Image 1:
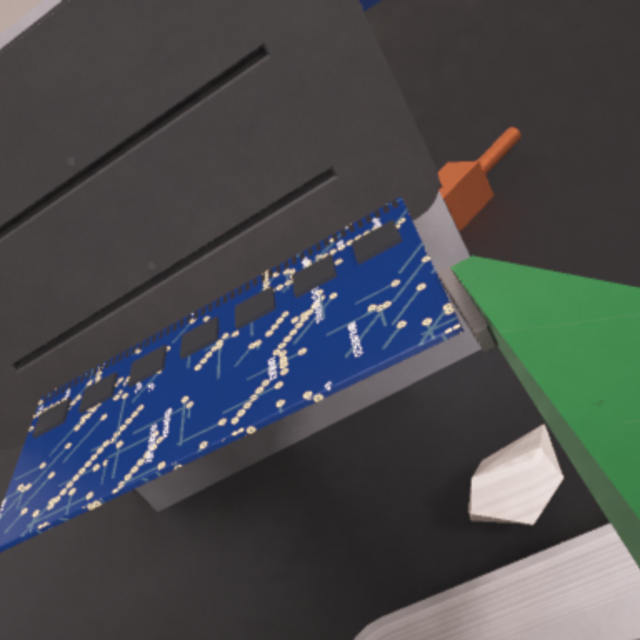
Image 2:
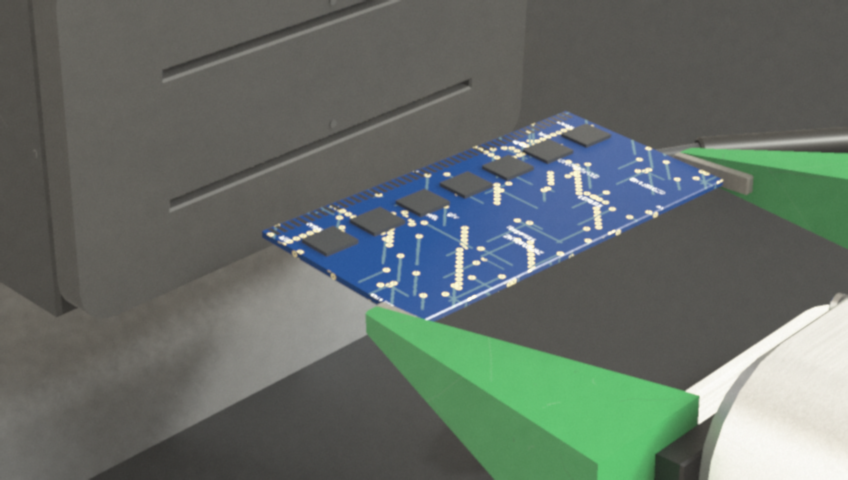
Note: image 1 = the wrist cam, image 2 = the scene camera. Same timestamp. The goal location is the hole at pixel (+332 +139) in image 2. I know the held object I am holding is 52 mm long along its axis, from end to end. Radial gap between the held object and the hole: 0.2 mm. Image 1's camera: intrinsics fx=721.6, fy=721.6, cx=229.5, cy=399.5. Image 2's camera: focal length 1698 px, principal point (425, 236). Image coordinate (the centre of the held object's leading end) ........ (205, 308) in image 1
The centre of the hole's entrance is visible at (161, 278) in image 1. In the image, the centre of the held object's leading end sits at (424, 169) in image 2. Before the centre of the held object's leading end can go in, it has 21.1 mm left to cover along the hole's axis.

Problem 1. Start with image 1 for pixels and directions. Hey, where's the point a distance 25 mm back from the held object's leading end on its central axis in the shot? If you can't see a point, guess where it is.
(200, 370)

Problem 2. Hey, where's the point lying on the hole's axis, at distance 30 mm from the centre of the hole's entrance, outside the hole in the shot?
(156, 337)

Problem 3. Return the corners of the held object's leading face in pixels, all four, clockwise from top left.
(49, 392), (389, 202), (392, 208), (53, 396)

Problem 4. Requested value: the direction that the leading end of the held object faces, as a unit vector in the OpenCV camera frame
[0.01, -0.61, 0.80]

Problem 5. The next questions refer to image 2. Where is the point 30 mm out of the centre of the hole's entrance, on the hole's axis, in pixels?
(421, 179)

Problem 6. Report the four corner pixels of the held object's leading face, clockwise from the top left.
(270, 227), (558, 113), (557, 119), (270, 233)

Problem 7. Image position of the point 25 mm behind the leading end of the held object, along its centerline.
(497, 206)

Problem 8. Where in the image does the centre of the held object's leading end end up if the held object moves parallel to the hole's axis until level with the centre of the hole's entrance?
(362, 142)

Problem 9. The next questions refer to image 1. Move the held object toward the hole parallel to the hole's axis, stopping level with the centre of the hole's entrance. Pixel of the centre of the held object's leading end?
(204, 269)

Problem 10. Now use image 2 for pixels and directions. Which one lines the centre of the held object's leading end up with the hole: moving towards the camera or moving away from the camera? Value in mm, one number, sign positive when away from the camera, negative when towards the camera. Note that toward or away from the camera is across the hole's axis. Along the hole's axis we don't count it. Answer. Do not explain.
-11

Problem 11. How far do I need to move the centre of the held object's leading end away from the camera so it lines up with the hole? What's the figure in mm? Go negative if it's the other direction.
-11

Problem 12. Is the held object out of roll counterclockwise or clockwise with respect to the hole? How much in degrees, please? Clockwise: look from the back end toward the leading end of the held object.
0°

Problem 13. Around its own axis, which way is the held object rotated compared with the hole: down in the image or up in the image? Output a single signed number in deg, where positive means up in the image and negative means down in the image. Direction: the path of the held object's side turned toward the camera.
0

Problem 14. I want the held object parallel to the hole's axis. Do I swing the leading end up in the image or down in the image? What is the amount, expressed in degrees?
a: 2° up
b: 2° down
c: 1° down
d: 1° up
b

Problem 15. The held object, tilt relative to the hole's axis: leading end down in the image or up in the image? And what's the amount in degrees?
2° up

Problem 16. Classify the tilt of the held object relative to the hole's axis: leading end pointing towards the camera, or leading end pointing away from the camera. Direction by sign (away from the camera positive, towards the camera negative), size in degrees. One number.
3

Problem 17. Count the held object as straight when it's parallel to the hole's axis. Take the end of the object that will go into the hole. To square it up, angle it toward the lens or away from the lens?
Toward the lens

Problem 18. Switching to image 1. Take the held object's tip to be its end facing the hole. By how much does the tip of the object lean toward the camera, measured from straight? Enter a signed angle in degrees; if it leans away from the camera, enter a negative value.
2°

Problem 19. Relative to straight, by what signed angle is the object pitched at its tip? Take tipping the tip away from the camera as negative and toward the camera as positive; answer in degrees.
+2°
